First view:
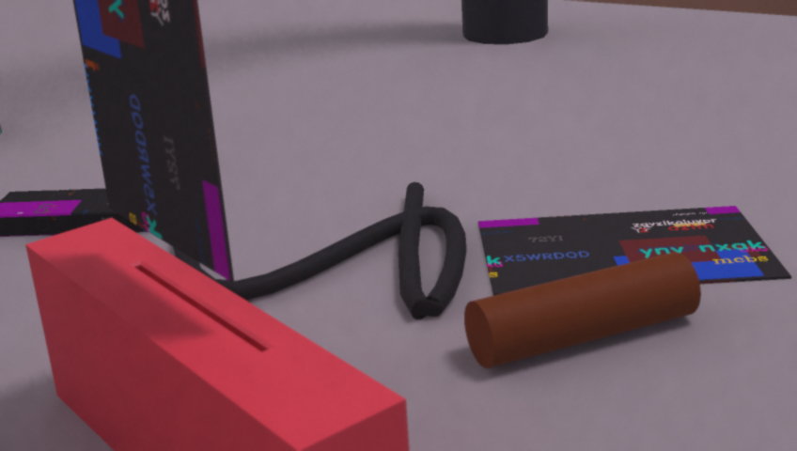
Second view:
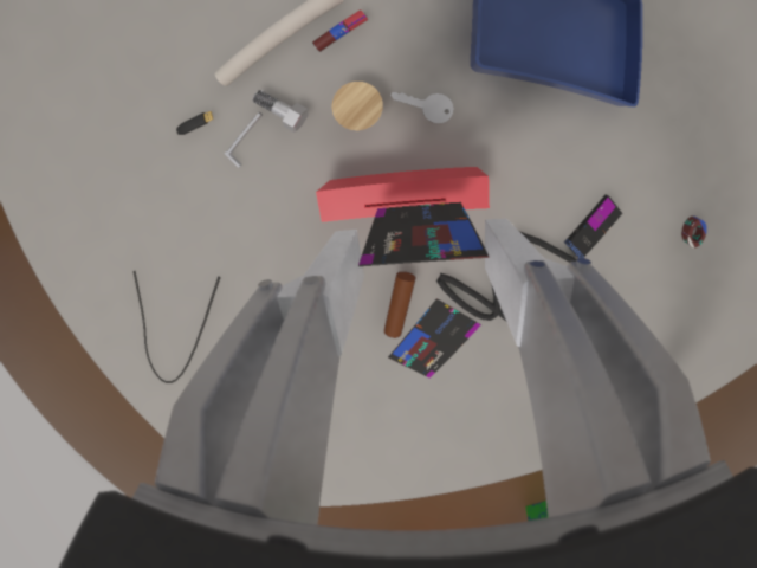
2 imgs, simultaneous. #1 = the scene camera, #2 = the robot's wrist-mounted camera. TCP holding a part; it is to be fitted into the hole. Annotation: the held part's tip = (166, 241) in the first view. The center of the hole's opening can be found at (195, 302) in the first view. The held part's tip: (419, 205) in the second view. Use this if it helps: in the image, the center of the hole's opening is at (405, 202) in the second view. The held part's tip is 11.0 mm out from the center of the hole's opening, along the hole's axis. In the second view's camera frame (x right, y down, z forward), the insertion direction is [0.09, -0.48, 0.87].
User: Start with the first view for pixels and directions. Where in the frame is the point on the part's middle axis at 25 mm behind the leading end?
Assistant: (149, 129)

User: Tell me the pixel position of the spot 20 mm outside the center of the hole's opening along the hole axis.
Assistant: (182, 213)

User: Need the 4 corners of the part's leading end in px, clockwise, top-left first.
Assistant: (111, 210), (115, 209), (230, 278), (226, 280)

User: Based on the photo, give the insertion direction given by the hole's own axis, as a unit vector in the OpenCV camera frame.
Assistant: [0.06, 0.92, 0.39]

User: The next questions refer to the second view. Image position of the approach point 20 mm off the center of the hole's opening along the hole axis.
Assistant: (404, 210)

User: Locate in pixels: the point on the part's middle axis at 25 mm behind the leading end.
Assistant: (420, 216)

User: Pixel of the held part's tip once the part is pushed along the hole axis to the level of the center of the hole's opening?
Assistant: (418, 201)

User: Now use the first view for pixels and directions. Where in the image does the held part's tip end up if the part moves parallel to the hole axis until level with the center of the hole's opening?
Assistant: (173, 288)

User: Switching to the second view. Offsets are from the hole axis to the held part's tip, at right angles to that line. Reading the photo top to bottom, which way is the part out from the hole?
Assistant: Toward the top

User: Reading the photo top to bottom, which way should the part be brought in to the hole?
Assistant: Toward the bottom

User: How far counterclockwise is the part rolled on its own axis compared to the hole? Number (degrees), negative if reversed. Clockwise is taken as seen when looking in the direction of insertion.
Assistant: 0
